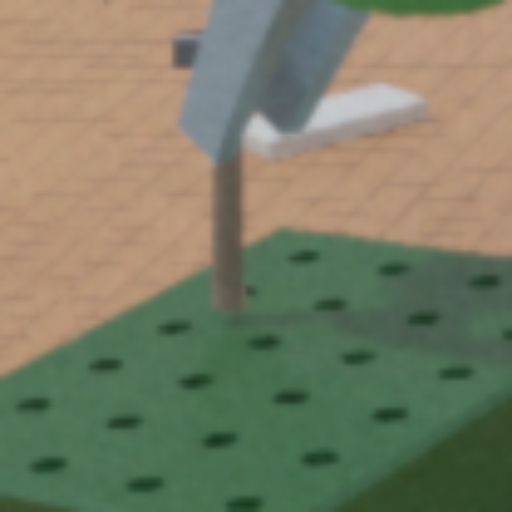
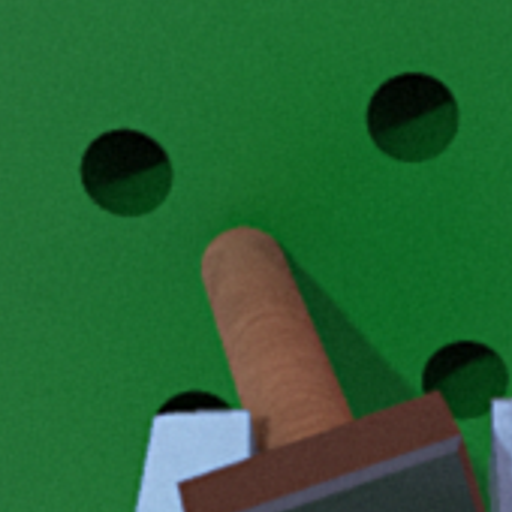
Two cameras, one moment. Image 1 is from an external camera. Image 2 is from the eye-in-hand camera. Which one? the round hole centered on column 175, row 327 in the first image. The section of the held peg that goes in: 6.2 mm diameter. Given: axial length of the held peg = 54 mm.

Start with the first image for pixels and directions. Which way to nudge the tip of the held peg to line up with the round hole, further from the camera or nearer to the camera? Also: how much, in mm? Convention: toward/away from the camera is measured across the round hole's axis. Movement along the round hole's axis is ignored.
nearer, 0.4 mm
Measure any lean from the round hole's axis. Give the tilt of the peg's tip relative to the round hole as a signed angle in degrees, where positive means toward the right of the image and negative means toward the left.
-6°
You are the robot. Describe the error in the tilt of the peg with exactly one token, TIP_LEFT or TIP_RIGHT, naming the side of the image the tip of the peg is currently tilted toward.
TIP_LEFT
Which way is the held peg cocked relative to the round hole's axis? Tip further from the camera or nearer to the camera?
nearer
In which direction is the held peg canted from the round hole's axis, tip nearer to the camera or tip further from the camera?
nearer
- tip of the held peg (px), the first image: (229, 309)
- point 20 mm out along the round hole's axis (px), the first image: (163, 229)
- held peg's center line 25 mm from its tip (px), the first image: (227, 180)
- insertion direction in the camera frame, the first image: [0.13, 0.95, 0.29]
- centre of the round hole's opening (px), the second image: (126, 173)
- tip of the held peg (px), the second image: (243, 267)
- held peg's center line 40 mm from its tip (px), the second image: (327, 495)
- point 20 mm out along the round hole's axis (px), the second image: (95, 277)
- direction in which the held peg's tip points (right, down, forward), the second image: [-0.20, -0.44, 0.88]
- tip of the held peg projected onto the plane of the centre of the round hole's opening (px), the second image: (244, 255)
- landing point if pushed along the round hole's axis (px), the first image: (230, 320)
